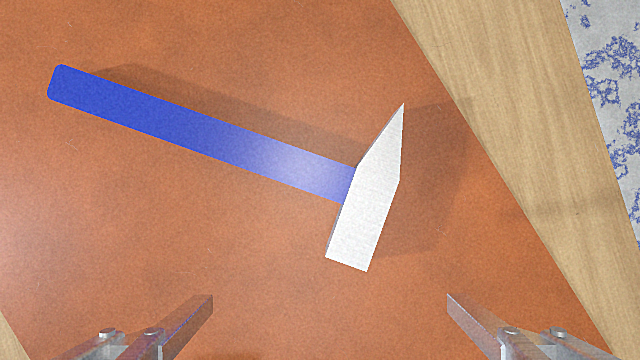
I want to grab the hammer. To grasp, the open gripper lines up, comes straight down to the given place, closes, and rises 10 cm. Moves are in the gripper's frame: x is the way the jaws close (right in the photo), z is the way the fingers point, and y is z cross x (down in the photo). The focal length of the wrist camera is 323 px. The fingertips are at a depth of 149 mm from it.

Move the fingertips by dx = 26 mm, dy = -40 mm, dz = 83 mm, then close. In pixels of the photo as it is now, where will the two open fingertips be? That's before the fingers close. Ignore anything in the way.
(288, 204) and (439, 202)

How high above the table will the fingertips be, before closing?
15 mm

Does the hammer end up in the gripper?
Yes.

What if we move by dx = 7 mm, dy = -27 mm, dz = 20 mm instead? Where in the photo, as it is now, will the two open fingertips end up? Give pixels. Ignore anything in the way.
(237, 238) and (445, 237)

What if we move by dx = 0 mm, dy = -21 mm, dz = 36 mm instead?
(234, 243) and (422, 241)

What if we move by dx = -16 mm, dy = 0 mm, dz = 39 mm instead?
(209, 278) and (394, 277)

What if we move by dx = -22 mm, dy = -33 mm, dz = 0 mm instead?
(165, 232) and (398, 230)

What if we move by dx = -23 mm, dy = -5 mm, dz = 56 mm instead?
(208, 263) and (377, 261)

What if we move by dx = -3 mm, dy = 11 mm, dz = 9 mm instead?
(214, 318) and (434, 318)

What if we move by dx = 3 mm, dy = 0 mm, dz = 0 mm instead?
(219, 304) and (453, 303)

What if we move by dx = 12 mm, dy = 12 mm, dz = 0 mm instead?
(239, 329) and (474, 328)
